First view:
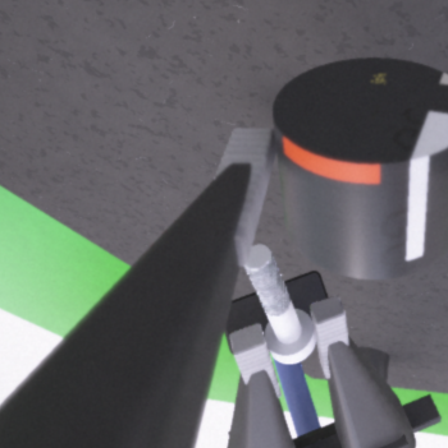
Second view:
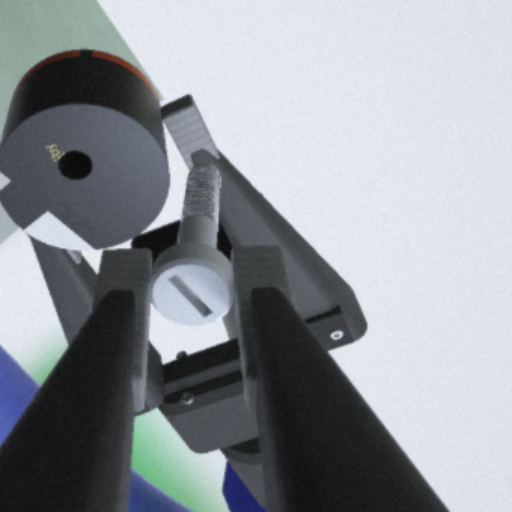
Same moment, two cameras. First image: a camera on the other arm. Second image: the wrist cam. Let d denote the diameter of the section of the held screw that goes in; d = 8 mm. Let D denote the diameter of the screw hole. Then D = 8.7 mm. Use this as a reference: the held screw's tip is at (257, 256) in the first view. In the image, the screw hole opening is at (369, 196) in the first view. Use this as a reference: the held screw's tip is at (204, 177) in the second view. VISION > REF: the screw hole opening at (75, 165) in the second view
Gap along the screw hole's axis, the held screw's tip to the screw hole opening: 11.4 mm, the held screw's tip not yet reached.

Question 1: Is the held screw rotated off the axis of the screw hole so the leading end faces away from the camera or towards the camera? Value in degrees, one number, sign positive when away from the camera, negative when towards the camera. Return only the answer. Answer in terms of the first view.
-8.1
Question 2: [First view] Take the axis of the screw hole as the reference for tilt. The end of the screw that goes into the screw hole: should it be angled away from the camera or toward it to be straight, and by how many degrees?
Away from the camera, 8.1°
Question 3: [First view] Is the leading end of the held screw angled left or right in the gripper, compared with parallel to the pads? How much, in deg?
Left, 4.6°
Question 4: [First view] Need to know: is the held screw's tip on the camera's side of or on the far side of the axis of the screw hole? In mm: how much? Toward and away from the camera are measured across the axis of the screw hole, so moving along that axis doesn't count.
Camera's side, 6.1 mm
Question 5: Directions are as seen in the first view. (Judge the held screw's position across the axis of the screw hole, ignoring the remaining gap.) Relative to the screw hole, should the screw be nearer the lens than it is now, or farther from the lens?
Farther
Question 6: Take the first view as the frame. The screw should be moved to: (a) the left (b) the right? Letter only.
b
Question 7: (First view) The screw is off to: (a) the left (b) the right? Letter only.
a
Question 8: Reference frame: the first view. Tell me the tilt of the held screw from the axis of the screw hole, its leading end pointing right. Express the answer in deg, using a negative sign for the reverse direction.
-7.5
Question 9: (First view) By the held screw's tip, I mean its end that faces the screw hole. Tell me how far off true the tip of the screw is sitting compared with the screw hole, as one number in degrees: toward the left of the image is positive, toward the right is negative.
7.5°
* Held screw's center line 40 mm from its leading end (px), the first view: (289, 331)
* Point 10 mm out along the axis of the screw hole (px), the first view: (369, 225)
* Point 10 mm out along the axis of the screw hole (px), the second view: (73, 188)
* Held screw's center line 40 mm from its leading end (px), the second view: (192, 277)
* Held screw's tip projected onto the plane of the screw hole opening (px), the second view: (199, 152)
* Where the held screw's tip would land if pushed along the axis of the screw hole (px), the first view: (251, 223)
